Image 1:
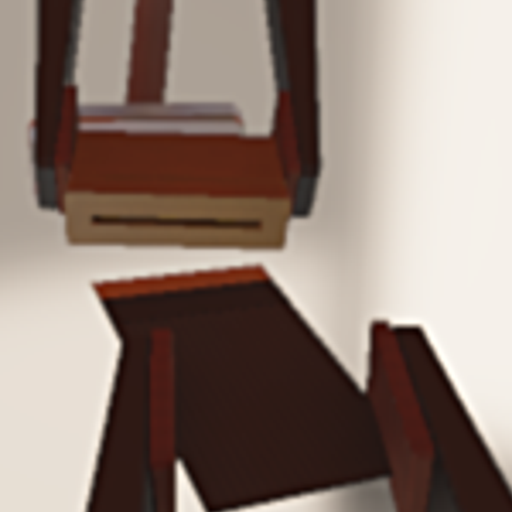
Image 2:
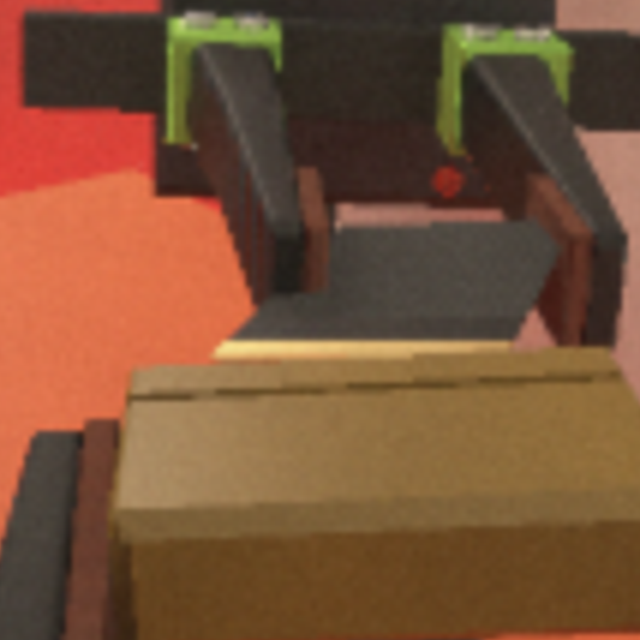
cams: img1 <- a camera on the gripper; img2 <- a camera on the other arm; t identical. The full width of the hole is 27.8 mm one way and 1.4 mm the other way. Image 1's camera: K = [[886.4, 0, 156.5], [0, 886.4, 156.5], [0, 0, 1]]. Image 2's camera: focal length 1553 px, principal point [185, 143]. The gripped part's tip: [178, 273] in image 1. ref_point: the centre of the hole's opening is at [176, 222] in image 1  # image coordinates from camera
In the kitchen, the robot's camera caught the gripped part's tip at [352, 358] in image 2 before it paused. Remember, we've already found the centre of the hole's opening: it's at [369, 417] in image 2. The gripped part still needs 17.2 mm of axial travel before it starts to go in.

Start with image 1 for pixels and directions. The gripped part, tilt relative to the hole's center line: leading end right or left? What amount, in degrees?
20° left

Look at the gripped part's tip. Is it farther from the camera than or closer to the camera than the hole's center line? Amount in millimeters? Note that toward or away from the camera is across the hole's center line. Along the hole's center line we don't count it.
2 mm closer

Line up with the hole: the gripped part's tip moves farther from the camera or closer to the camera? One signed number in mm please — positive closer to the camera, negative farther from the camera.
-2

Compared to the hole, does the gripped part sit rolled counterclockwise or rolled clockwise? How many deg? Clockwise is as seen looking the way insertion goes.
5° clockwise

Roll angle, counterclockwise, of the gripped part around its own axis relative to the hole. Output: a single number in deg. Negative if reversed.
-5

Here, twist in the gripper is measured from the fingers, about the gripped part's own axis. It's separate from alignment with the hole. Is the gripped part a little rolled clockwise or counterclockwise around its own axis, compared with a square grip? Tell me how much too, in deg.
11° clockwise
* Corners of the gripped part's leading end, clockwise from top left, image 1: [94, 281], [257, 263], [257, 266], [94, 284]
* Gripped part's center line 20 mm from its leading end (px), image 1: [236, 360]
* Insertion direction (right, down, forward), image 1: [0.01, -0.48, 0.88]
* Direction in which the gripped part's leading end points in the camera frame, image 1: [-0.34, -0.45, 0.83]
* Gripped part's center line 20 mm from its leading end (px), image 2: [407, 285]
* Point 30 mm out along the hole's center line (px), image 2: [340, 284]
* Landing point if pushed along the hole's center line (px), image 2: [370, 445]
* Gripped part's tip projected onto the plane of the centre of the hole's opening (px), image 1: [177, 210]
